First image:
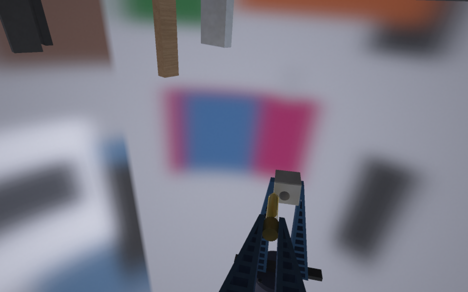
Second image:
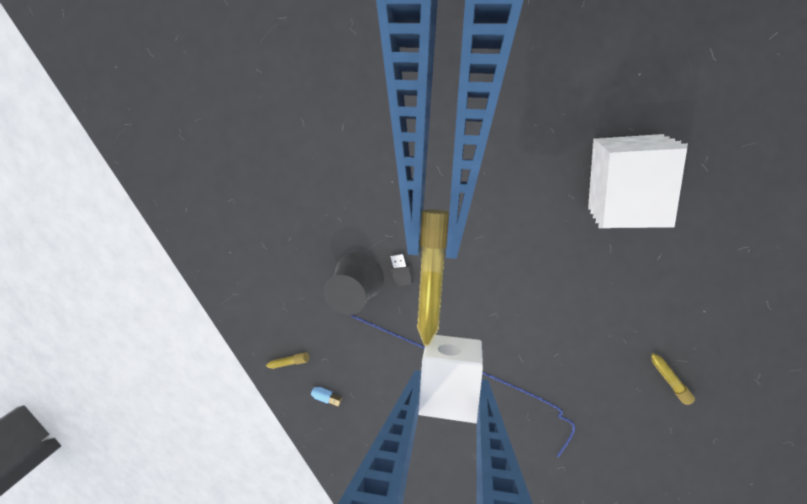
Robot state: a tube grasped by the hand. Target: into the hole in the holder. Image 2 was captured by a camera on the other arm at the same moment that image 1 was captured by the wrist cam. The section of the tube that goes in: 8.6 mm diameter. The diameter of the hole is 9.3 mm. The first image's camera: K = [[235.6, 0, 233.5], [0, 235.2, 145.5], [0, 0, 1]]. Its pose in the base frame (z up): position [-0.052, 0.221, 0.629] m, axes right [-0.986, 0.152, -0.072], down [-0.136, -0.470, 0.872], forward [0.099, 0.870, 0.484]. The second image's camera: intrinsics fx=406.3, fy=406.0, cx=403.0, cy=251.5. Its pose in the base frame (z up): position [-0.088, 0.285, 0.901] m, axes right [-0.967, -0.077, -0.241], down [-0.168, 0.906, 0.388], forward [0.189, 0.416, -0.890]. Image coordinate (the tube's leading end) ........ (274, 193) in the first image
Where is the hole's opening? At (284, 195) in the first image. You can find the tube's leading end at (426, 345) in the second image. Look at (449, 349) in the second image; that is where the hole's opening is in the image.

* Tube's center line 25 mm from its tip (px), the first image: (272, 209)
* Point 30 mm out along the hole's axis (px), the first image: (284, 216)
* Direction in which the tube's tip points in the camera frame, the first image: [0.20, -0.31, 0.93]
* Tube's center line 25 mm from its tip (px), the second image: (430, 288)
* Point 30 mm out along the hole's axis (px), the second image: (455, 279)
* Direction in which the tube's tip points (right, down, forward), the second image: [-0.05, 0.97, 0.26]
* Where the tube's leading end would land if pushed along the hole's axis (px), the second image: (426, 345)
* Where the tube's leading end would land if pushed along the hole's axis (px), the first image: (274, 193)
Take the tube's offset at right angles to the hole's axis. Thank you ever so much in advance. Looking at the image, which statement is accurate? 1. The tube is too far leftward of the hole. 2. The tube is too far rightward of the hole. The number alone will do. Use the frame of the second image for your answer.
1
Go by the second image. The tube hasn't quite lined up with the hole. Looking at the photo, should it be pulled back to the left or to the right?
It should be pulled back to the right.
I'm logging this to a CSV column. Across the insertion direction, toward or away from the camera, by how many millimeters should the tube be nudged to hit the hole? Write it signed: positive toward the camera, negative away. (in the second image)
1.6
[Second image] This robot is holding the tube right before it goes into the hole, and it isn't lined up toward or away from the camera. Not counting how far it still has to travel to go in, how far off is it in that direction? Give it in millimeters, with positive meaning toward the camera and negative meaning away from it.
-1.6 mm
